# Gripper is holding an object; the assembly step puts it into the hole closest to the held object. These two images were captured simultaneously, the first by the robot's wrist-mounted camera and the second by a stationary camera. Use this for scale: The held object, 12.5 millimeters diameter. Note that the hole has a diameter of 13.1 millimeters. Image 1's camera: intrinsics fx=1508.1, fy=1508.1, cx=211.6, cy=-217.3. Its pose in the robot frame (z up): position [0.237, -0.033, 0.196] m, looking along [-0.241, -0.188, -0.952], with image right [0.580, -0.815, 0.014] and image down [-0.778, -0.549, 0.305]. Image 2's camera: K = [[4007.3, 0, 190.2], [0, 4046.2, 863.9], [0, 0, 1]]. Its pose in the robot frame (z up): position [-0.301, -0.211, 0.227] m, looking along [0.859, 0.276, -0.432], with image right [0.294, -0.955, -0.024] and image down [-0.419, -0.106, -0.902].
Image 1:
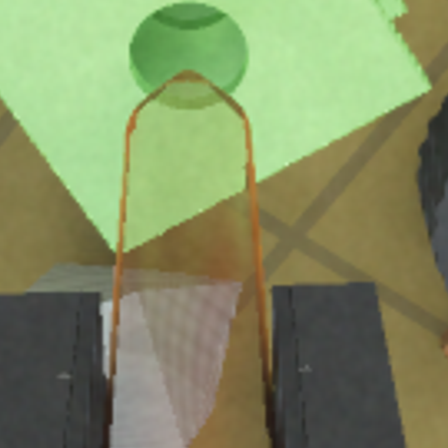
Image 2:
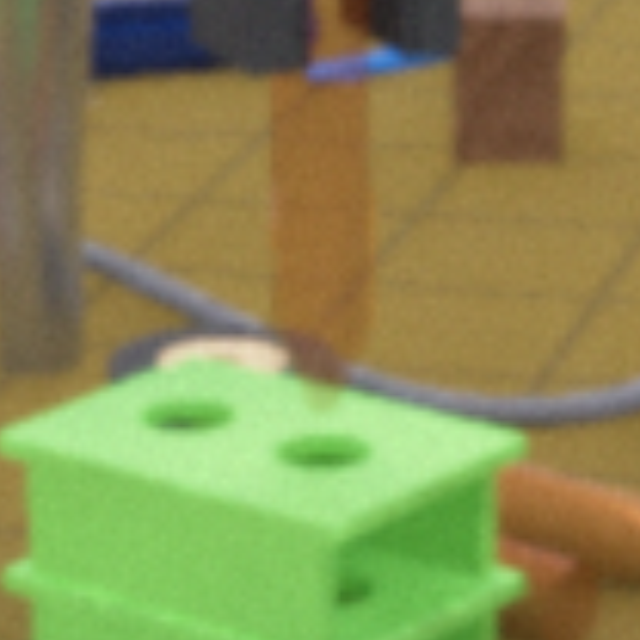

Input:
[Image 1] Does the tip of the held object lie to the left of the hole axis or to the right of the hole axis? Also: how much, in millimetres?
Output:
0.0 mm
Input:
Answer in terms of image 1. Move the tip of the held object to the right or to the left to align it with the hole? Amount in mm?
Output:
0.0 mm
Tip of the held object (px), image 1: (188, 82)
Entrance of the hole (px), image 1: (188, 56)
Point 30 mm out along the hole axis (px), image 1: (188, 216)
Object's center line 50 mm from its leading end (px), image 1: (189, 417)
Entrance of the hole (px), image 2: (323, 451)
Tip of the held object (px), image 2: (323, 409)
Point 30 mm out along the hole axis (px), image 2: (321, 224)
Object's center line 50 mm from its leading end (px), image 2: (319, 21)
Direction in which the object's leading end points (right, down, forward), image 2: [0.02, 0.90, 0.43]
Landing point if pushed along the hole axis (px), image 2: (323, 451)
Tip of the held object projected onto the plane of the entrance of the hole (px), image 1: (188, 56)
